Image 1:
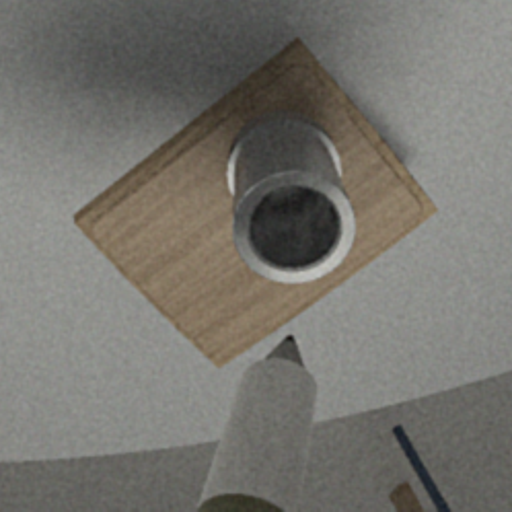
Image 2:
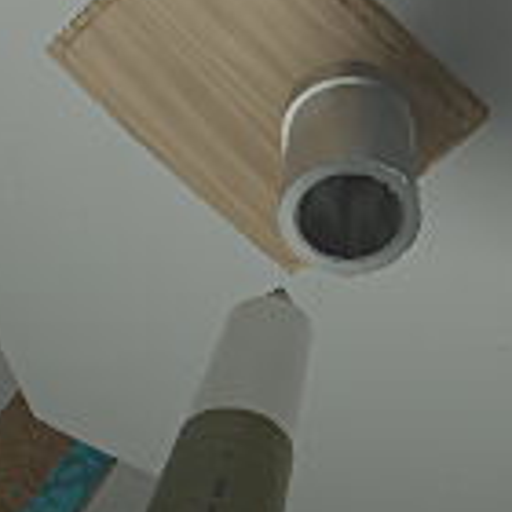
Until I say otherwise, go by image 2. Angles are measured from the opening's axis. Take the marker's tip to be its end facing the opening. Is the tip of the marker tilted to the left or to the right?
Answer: The tip is tilted to the right.

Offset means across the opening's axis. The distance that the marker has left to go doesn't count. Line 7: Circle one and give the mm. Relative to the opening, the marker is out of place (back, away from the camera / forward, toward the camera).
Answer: Forward, toward the camera, 1.4 mm

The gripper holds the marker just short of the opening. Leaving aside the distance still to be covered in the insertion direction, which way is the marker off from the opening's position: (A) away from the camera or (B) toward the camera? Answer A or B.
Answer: B

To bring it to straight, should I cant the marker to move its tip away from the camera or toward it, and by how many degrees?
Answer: Tip toward the camera, 11°

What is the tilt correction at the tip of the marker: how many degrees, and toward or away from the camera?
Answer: 11° toward the camera

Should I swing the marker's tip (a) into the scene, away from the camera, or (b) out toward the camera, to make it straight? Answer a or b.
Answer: b

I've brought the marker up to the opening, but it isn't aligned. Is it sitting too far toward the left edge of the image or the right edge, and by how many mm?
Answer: The left edge, 13.8 mm
